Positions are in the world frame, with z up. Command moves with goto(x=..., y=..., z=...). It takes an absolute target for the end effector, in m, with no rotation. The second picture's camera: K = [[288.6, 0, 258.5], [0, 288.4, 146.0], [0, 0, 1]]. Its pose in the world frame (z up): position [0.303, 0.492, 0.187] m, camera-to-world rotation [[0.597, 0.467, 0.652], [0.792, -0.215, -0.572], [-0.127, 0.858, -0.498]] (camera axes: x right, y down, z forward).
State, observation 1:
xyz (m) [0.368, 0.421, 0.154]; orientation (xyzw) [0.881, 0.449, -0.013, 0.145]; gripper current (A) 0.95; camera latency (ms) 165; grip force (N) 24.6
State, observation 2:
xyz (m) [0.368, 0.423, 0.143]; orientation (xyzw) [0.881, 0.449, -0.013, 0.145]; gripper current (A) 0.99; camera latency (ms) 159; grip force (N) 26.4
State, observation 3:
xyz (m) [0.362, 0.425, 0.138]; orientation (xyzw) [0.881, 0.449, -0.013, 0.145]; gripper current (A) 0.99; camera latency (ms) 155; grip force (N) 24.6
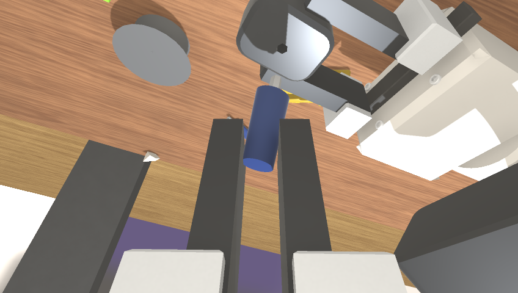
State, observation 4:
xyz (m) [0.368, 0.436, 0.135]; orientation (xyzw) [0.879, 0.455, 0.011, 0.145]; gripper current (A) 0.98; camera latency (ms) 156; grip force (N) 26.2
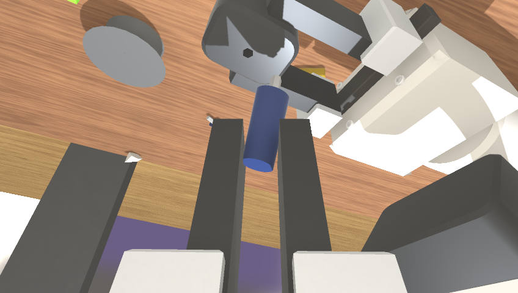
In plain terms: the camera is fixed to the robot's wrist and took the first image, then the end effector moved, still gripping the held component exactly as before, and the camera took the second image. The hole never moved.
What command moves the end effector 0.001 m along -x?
goto(x=0.367, y=0.436, z=0.135)
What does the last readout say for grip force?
26.2 N
